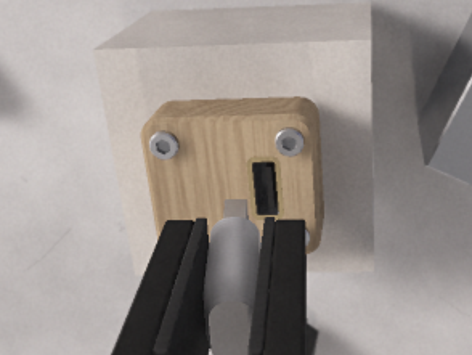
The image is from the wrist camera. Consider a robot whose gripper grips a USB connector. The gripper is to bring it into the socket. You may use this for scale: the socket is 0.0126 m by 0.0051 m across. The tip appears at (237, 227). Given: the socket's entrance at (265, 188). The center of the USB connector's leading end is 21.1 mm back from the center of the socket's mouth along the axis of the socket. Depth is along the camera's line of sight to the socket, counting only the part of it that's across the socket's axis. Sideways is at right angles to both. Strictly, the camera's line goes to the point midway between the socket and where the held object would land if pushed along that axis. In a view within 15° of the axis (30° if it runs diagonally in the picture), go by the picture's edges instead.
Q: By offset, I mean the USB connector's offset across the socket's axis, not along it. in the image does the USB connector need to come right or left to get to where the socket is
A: right
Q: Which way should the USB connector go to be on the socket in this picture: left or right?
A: right
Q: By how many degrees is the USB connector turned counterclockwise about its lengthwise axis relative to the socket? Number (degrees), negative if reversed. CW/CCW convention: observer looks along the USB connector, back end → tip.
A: -3
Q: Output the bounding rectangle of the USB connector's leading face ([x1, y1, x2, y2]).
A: [224, 198, 250, 254]
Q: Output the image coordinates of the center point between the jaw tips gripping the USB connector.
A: (239, 271)
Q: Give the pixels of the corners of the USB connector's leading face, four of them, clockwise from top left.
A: (224, 199), (247, 198), (250, 253), (227, 254)
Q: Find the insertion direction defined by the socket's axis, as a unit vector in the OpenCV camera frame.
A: [0.05, -0.48, 0.88]
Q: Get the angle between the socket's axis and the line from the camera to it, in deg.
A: 23
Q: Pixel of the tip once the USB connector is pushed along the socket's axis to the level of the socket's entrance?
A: (252, 187)
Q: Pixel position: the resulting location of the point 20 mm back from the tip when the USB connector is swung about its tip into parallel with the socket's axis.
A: (219, 275)
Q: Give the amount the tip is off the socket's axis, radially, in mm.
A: 3
